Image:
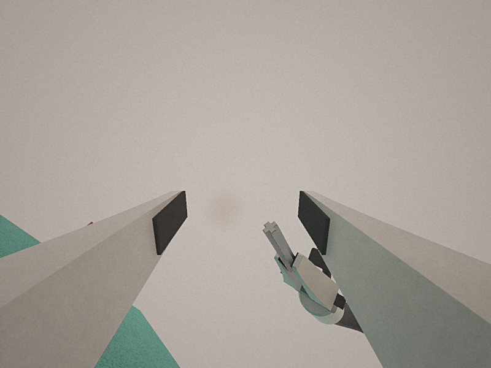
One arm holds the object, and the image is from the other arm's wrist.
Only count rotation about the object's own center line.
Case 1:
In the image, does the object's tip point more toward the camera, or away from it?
Toward
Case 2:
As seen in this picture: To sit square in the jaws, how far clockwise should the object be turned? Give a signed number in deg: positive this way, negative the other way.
-22
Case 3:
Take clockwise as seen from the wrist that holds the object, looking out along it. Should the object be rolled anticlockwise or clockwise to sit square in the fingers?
Clockwise
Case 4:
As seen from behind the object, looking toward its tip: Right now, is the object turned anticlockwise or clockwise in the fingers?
Anticlockwise
